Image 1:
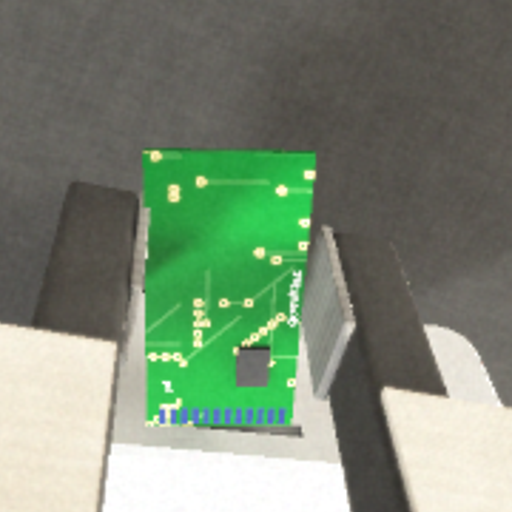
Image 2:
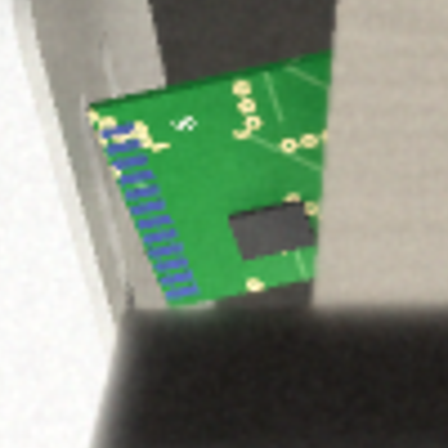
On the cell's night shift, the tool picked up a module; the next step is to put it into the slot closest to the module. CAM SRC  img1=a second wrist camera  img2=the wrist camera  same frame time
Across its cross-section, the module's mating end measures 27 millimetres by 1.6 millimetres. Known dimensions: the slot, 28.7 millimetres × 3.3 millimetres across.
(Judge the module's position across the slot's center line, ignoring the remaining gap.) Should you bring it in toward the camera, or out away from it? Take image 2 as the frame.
Out away from it

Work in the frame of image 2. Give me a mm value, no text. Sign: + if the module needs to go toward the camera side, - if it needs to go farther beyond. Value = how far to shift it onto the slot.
-4.5
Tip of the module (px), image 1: (219, 422)
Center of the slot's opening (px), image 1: (229, 424)
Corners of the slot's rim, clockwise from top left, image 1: (155, 411), (301, 425), (303, 437), (155, 423)
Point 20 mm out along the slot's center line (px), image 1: (247, 343)
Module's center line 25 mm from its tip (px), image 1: (223, 310)
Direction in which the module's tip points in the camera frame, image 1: [-0.03, 0.88, 0.48]
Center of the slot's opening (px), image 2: (107, 213)
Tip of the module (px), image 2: (130, 211)
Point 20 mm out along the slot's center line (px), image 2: (288, 197)
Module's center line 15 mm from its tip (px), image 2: (267, 181)
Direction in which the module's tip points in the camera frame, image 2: [-0.98, 0.22, 0.03]
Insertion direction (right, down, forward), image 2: [-1.00, 0.09, -0.01]
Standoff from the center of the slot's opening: 3.6 mm
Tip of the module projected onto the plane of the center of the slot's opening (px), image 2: (97, 214)
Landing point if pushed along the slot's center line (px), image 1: (216, 436)
